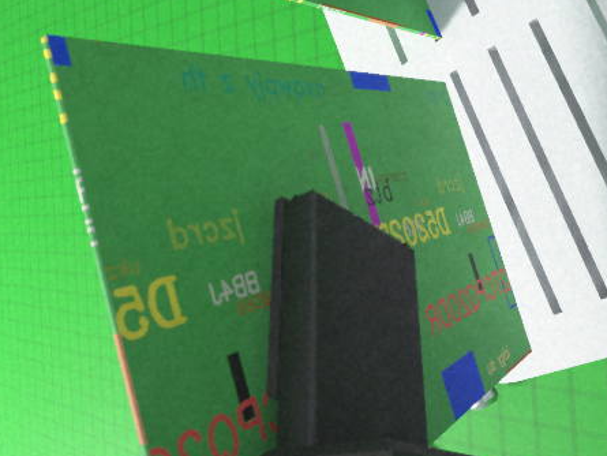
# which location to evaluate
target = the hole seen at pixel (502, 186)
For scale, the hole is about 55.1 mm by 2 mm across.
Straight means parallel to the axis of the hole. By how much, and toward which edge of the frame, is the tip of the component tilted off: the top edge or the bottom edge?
3° toward the top edge
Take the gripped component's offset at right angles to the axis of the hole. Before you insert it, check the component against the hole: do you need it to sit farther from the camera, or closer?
Farther
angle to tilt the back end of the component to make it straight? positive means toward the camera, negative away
-6°
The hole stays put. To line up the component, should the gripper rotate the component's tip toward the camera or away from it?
Rotate the tip 6° toward the camera.
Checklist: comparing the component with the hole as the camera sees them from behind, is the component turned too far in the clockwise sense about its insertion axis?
Yes
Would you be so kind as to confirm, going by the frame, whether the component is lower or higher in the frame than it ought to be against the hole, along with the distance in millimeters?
Lower, 5.1 mm
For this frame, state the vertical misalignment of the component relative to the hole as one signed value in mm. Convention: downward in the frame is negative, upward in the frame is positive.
-5.1 mm
